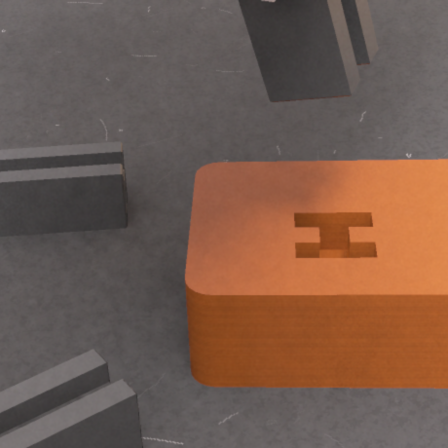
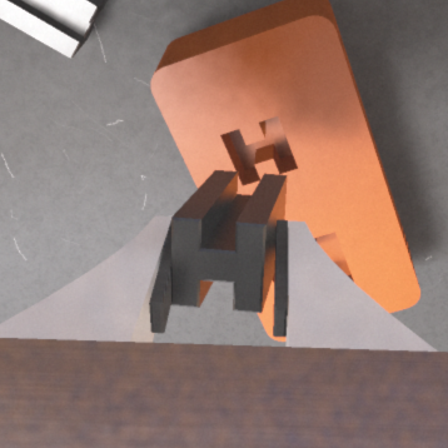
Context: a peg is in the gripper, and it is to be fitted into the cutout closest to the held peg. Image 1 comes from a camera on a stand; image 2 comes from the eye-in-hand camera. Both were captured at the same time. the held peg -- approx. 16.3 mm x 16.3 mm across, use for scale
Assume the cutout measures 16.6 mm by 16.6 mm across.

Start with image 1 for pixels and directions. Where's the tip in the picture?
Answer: (325, 77)

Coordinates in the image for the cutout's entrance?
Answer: (334, 234)

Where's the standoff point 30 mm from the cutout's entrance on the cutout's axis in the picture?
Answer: (341, 105)

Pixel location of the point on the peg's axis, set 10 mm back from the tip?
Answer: (311, 28)

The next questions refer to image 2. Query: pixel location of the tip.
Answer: (249, 207)

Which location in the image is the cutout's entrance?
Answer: (259, 152)

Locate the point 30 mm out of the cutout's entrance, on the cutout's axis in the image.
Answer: (255, 207)

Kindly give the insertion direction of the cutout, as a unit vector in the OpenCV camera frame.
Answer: [-0.01, -0.50, 0.86]

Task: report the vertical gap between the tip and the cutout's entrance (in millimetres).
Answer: 35.7

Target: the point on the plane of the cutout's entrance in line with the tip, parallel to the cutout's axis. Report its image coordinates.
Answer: (256, 141)

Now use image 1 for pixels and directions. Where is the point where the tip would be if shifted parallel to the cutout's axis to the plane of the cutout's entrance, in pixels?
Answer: (318, 234)

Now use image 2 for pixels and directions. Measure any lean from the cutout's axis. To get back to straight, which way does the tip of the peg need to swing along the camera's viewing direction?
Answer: Toward the camera

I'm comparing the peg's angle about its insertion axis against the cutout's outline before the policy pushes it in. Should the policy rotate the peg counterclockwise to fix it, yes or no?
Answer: Yes.

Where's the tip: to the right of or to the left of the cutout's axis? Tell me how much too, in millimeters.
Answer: 1.3 mm left

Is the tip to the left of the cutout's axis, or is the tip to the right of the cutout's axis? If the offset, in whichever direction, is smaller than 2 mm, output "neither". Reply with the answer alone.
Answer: neither

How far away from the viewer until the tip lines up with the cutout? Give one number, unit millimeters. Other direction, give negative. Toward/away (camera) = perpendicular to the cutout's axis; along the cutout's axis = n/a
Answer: 3.2

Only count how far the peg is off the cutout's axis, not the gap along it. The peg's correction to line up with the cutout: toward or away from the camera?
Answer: Away

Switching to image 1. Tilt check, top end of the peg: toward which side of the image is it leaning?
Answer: Left
